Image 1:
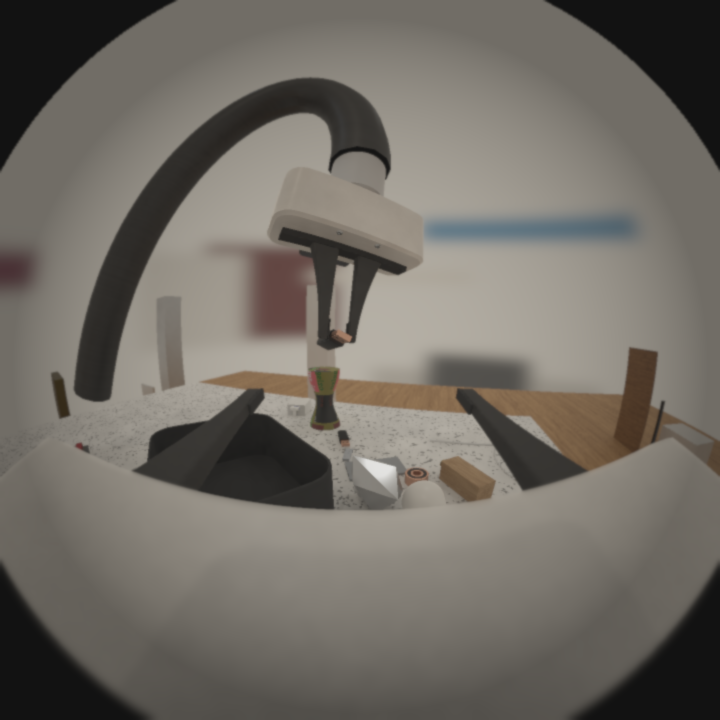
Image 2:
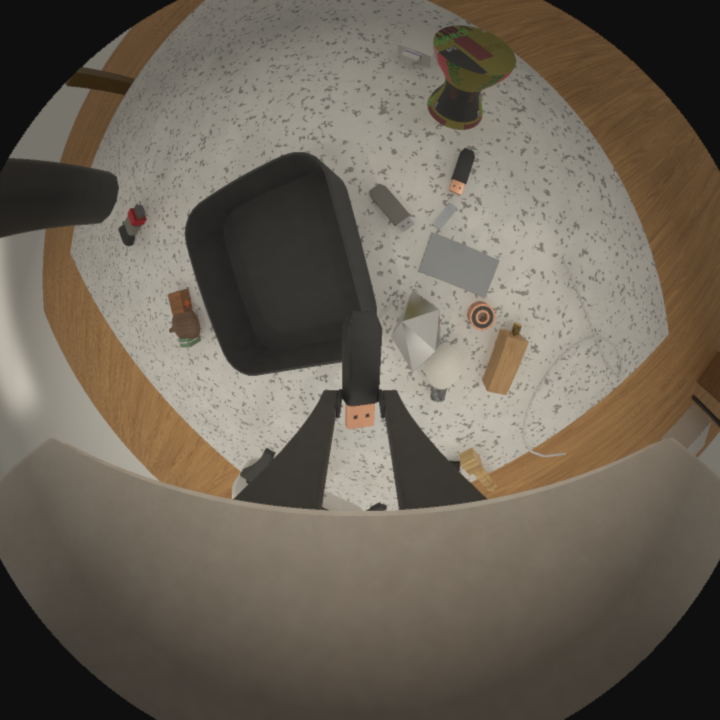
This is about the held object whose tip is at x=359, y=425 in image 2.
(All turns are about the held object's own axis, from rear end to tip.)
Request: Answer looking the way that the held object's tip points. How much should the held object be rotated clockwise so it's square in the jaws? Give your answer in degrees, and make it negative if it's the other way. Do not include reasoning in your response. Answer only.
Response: +19.2
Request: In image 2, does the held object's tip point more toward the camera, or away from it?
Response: Away
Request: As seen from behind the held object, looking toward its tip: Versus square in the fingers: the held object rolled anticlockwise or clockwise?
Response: Anticlockwise
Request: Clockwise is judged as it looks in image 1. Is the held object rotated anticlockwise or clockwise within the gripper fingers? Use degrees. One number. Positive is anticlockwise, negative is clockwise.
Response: -19.2
